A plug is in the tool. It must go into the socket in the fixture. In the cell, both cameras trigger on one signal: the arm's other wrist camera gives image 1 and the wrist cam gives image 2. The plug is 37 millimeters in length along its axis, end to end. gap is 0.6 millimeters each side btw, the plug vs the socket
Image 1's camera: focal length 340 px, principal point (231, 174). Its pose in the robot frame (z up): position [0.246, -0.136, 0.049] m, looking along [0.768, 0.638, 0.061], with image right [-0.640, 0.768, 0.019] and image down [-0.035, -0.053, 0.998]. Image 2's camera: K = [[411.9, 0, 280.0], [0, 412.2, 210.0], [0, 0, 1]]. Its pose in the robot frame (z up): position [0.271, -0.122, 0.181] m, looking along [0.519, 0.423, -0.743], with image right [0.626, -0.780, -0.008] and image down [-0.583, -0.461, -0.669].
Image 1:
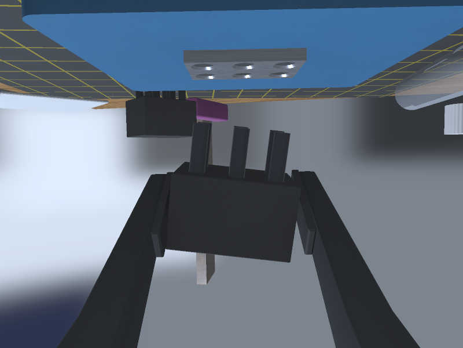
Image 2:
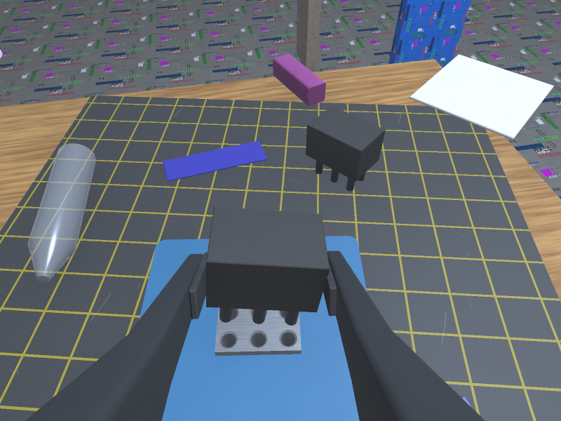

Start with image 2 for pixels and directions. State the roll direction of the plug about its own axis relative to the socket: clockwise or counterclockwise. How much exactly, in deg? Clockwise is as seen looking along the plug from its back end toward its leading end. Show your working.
Across its leading end, its midline runs from (222, 303) to (294, 306)
Matched to the socket, that would run from (222, 303) to (294, 306)
So it's rolled about 0°
Final answer: 0°
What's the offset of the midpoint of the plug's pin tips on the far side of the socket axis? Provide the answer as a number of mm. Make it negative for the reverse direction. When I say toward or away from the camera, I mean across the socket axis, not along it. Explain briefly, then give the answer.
Image 2: leading end at (258, 304), socket at (258, 325)
Image 1: leading end at (241, 127), socket at (243, 71)
Let g be the gap along the axis, d the offset away from image 2's camera, and s the offset to the right in image 2
s ≈ 0.9 mm
In image 2 it looks 7.3 mm out along the axis: 0.45 g + 0.89 d - 0.01 s = 7.3
In image 1 it looks 16.7 mm out along the axis: 0.97 g + 0.23 d + 0.02 s = 16.7
Solving: g = 17.3 mm, d = -0.5 mm
Final answer: -0.5
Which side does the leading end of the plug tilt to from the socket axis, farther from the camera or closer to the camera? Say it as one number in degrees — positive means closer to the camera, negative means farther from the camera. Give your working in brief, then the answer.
Leading end at (258, 304)
30 mm back along its center line: (266, 251)
If it were straight, that would be at (254, 258)
The difference has a component of 7.0 px farther from the camera
At about 2.48 px/mm, that's 7.0 / 2.48 = 2.8 mm
Its back end leans asin(2.8 / 30) = 5° that way, so its leading end points closer to the camera
Final answer: 5
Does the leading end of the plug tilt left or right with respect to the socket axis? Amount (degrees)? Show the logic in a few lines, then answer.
Leading end at (258, 304)
30 mm back along its center line: (266, 251)
If it were straight, that would be at (254, 258)
The difference has a component of 12.8 px right
At about 3.05 px/mm, that's 12.8 / 3.05 = 4.2 mm
Its back end leans asin(4.2 / 30) = 8° that way, so its leading end points left
Final answer: Left, 8°
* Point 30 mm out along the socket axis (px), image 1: (245, 168)
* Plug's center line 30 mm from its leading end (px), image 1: (230, 219)
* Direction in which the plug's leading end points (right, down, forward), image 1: [0.11, -0.98, -0.17]
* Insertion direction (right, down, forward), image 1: [-0.02, -1.00, -0.06]
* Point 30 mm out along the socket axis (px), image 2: (254, 286)
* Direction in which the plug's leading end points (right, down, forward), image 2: [-0.12, 0.74, 0.66]
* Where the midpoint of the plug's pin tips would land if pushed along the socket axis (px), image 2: (260, 325)
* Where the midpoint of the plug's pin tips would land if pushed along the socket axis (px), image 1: (240, 71)
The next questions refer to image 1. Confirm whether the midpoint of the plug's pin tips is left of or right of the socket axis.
Left
